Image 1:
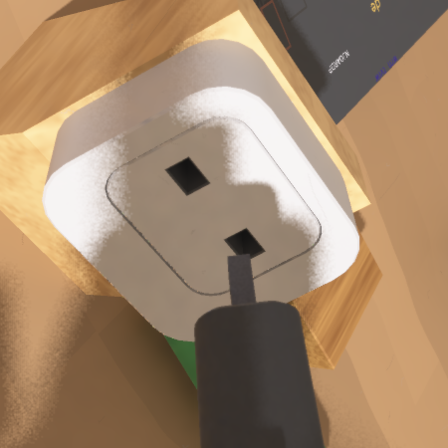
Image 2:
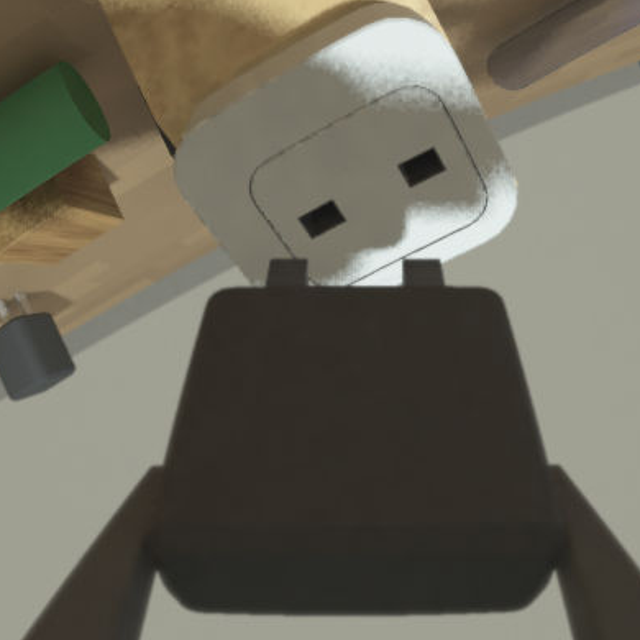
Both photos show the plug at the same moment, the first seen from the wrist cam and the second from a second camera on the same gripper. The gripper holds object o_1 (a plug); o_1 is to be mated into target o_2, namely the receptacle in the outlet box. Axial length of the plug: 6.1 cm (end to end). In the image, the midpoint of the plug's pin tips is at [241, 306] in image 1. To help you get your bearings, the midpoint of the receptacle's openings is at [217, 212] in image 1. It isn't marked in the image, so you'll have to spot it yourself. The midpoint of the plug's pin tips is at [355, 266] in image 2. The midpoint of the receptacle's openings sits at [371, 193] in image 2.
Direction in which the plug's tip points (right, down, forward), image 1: [-0.14, -0.56, 0.82]
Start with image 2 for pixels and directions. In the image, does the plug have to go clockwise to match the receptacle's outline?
No.
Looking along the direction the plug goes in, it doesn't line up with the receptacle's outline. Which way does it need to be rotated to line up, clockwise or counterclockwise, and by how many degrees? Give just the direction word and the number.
counterclockwise 29
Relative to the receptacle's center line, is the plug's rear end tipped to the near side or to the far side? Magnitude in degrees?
Far side, 1°
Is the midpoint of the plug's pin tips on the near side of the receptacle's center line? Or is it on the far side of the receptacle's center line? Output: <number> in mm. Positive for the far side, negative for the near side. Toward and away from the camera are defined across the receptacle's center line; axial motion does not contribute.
2.7
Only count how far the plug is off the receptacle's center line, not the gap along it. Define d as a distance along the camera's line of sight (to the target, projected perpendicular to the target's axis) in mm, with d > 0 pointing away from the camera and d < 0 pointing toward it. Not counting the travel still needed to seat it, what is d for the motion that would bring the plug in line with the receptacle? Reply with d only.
-2.7
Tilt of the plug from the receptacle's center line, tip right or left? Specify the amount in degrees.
Right, 5°
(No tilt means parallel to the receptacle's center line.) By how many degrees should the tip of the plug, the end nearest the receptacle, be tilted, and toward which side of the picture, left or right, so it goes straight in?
5° to the left
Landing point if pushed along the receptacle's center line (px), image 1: [235, 228]
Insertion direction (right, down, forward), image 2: [-0.08, -0.68, 0.73]
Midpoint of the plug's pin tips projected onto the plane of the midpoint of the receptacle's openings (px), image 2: [346, 210]
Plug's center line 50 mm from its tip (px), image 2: [355, 506]
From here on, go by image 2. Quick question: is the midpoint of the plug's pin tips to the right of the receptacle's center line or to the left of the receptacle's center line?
Left
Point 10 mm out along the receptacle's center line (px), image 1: [218, 245]
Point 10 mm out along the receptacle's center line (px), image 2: [376, 215]
